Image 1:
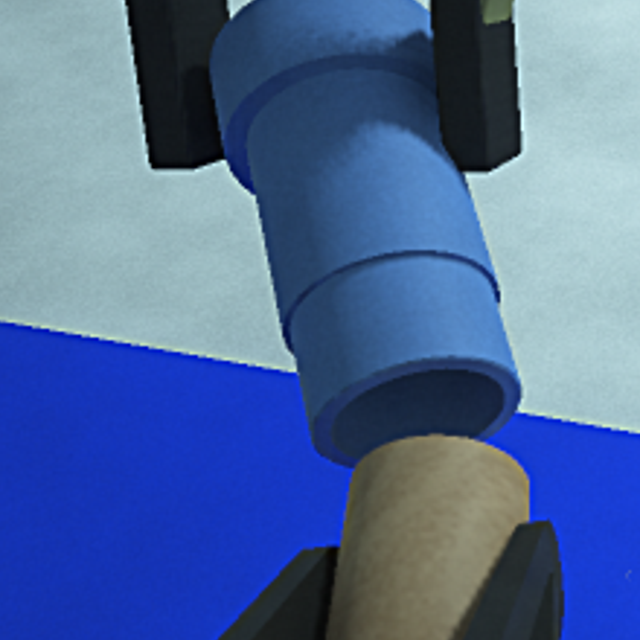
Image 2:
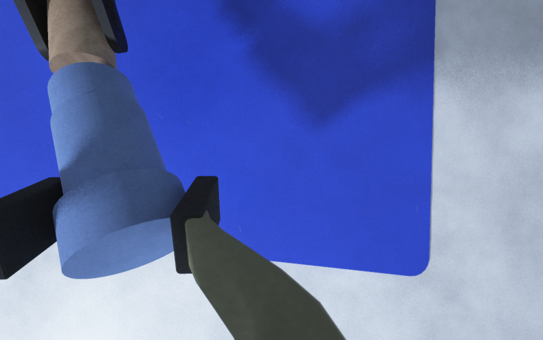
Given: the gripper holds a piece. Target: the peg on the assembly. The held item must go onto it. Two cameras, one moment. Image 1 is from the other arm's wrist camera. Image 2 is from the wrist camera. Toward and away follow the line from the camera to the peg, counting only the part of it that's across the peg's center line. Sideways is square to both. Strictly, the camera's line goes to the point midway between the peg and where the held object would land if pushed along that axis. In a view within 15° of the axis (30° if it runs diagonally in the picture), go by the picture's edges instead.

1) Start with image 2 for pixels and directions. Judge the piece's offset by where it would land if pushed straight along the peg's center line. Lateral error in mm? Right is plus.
2.1 mm
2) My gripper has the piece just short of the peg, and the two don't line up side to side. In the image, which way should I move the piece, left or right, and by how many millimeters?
Left, 2.1 mm
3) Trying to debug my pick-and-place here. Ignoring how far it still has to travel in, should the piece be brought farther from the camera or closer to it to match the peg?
Farther
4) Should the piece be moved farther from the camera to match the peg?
Yes
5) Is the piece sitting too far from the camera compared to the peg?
No
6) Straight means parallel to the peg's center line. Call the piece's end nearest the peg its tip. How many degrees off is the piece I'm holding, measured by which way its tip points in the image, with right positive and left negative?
-7°
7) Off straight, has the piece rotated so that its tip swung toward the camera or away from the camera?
Away from the camera
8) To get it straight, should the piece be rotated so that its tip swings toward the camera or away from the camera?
Toward the camera
